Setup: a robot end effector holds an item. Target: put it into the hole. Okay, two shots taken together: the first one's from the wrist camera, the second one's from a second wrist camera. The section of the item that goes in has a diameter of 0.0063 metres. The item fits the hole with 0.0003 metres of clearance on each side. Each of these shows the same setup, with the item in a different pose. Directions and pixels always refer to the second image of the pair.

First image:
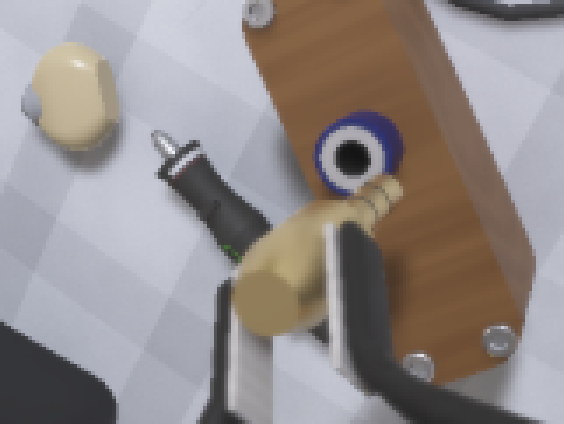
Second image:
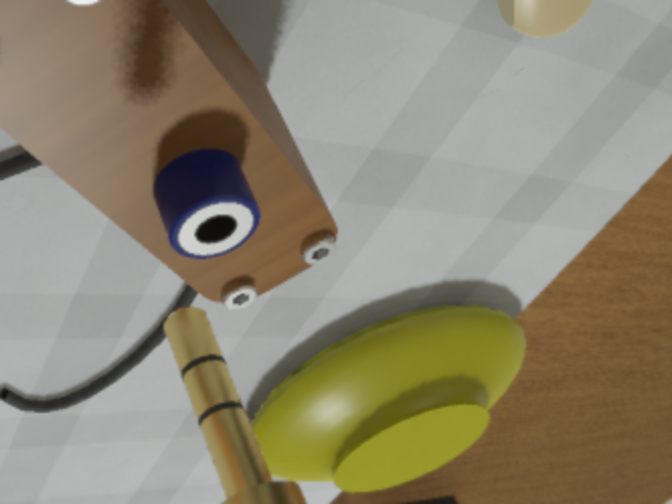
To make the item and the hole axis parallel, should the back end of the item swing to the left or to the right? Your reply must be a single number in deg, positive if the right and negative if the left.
-1
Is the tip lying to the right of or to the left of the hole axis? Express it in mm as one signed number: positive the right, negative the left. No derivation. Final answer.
-8.9
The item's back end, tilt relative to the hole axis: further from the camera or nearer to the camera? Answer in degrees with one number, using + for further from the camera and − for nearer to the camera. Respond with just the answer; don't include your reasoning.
0

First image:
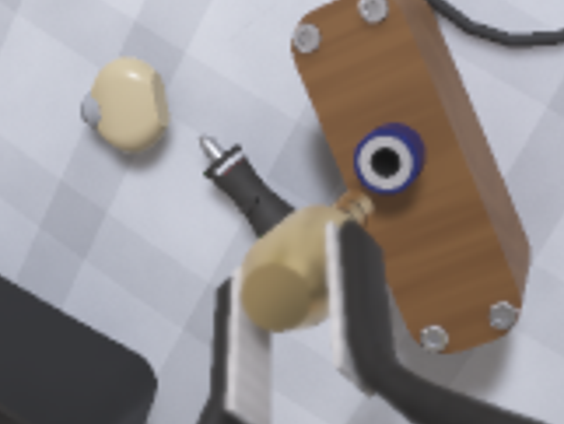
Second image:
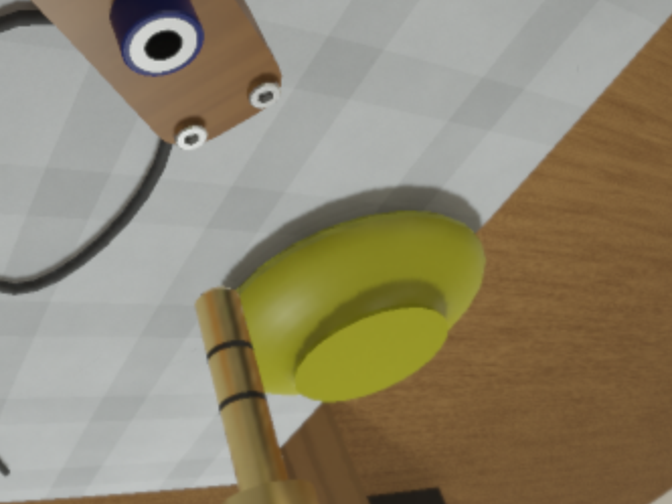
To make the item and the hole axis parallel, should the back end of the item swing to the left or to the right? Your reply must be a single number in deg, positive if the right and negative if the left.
5
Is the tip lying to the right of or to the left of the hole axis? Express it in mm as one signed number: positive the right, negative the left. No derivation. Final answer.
-5.8
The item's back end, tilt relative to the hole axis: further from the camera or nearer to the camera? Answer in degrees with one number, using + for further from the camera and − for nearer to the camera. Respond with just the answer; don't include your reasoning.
2

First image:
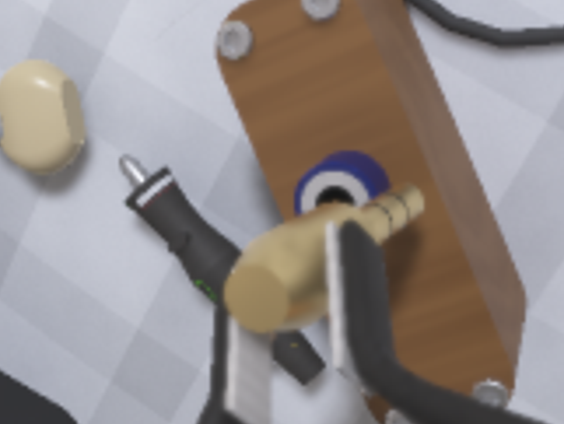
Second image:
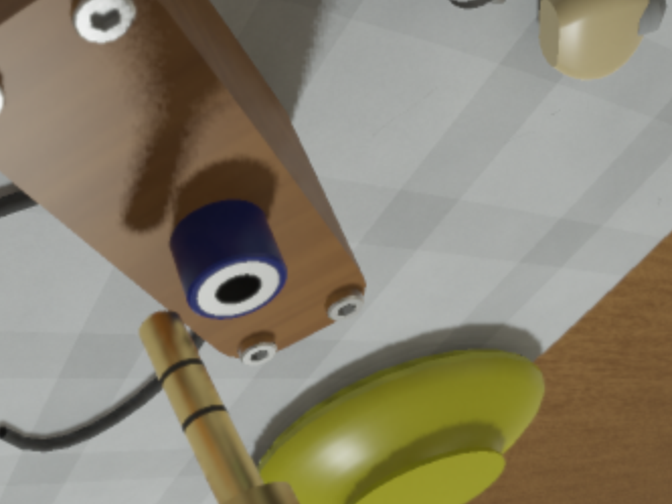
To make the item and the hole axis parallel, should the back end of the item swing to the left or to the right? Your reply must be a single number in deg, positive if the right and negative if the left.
-7
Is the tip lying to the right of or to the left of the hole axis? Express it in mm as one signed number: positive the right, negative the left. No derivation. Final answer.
-12.1
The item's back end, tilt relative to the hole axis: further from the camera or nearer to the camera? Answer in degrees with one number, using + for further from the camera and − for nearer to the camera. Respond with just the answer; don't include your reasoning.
3
